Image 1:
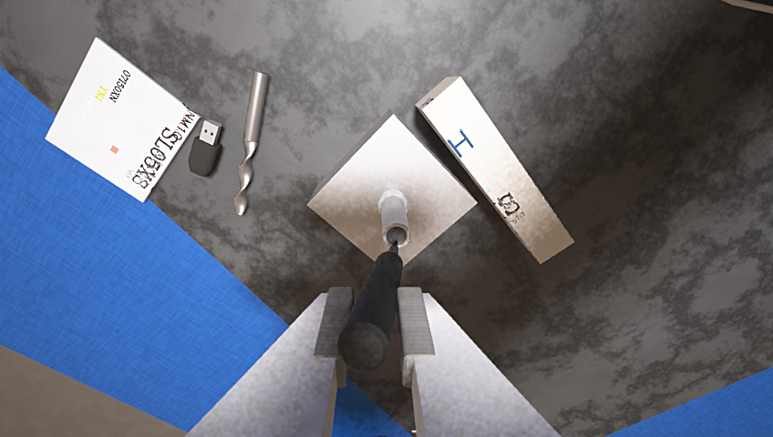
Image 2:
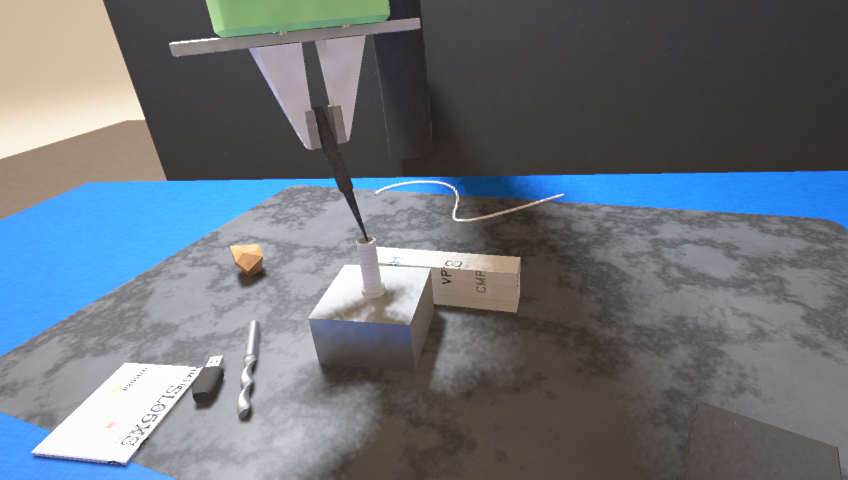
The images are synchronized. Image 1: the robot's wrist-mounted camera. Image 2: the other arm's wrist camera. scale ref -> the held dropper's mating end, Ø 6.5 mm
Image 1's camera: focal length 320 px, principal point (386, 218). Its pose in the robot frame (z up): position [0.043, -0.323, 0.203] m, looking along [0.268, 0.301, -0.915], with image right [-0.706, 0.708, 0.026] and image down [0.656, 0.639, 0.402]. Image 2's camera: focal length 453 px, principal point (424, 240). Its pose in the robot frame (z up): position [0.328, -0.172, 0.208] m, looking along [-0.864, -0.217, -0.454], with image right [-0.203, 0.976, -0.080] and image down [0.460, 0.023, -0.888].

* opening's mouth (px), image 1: (396, 236)
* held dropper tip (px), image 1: (396, 242)
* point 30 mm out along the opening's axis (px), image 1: (401, 274)
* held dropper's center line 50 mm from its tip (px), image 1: (384, 279)
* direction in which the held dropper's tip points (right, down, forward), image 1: [0.10, -0.14, 0.99]
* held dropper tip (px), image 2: (367, 241)
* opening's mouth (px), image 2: (365, 240)
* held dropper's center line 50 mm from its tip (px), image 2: (337, 167)
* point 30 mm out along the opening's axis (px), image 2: (358, 196)
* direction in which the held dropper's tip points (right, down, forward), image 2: [0.32, 0.90, 0.29]
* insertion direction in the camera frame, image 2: [0.08, 0.89, 0.45]
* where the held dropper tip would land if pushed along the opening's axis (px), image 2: (367, 241)
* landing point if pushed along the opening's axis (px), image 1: (396, 241)
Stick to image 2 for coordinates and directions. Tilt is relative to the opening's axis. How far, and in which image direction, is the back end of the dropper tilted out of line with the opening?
12.5° to the left
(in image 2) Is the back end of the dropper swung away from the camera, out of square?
Yes
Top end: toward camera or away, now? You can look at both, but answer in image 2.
away
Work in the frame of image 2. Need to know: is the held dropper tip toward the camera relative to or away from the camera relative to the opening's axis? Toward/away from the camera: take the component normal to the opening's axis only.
toward
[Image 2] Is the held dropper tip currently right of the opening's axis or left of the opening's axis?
right
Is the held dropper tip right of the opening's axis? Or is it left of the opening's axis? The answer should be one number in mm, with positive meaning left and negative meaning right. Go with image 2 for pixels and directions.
-1.0
